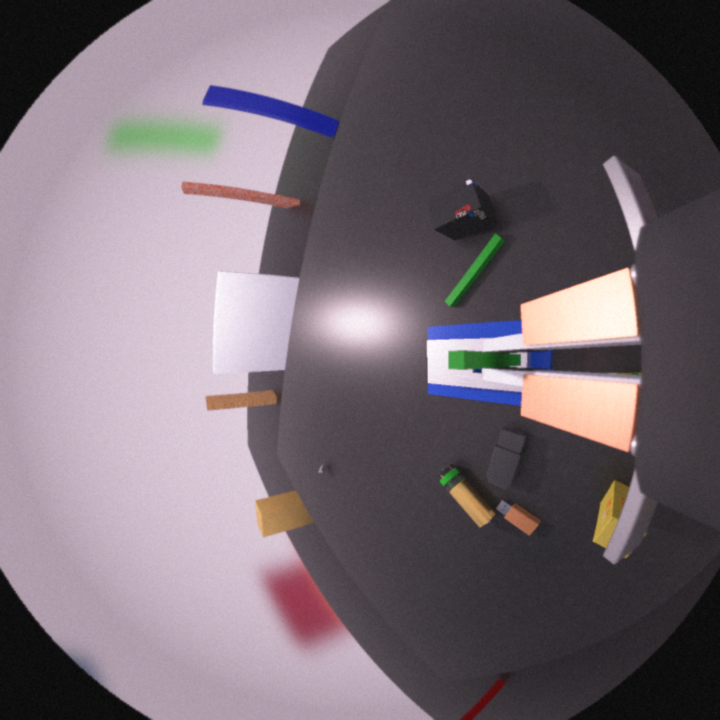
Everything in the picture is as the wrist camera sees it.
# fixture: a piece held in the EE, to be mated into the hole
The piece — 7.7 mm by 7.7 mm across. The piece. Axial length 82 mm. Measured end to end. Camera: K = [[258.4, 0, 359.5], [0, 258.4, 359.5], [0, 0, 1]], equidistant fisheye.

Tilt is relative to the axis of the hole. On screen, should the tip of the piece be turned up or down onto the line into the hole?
up
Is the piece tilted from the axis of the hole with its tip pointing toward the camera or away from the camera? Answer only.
Away
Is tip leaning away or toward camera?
away
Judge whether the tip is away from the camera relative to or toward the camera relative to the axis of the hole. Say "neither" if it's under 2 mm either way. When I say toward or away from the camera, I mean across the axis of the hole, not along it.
Toward
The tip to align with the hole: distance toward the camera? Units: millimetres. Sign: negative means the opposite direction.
-40
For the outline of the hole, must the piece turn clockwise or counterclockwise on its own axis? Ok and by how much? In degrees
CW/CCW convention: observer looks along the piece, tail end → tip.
Unclear from this view: somewhere between 13 degrees clockwise and 15 degrees counterclockwise. I'd look again from closer, or from another side.
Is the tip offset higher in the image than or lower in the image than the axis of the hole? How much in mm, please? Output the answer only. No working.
Higher, 2 mm
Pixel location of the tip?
[515, 360]
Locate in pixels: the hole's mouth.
[477, 367]
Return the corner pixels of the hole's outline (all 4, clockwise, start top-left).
[472, 362], [482, 362], [481, 373], [472, 372]
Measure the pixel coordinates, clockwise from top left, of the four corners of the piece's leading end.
[510, 354], [520, 354], [520, 365], [510, 365]
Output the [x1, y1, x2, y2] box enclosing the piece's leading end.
[510, 354, 520, 365]
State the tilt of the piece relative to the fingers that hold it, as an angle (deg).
51 degrees
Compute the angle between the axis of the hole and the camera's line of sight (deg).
27 degrees
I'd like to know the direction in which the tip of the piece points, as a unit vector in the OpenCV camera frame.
[0.78, 0.00, 0.62]
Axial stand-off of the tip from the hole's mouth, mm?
19 mm
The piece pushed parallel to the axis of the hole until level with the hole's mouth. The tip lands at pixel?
[523, 358]
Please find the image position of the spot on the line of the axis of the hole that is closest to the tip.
[465, 369]
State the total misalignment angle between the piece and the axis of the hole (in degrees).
3 degrees
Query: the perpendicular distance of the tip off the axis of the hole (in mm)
40 mm
